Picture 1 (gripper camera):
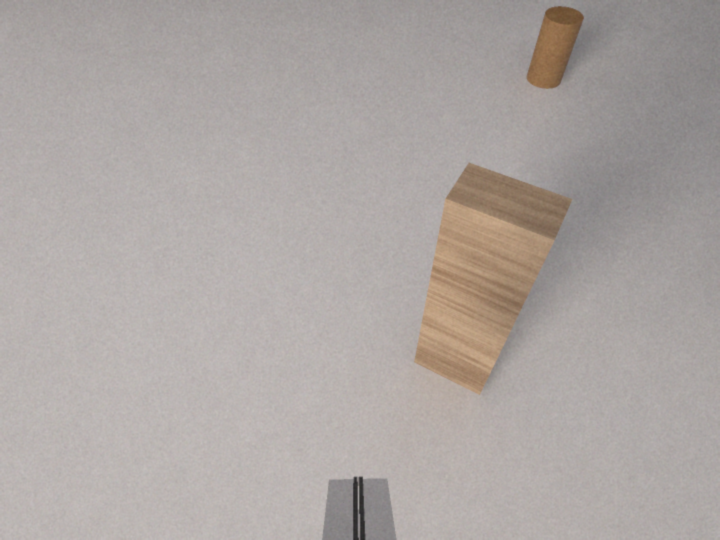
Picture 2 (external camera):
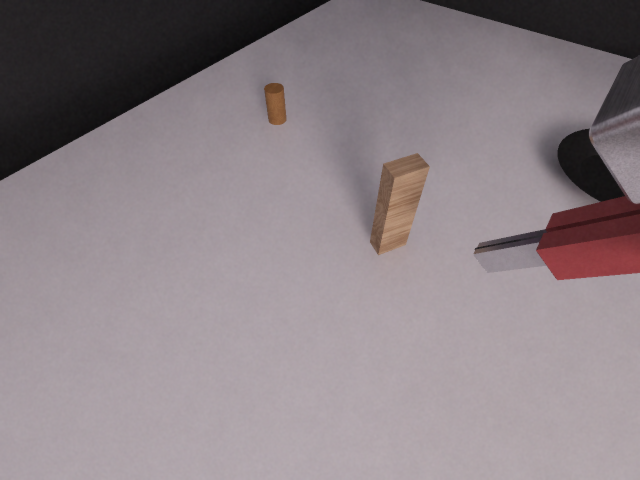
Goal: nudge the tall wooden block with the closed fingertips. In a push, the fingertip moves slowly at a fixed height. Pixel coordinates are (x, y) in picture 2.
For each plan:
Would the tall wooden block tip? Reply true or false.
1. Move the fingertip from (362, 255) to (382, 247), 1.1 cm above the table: false
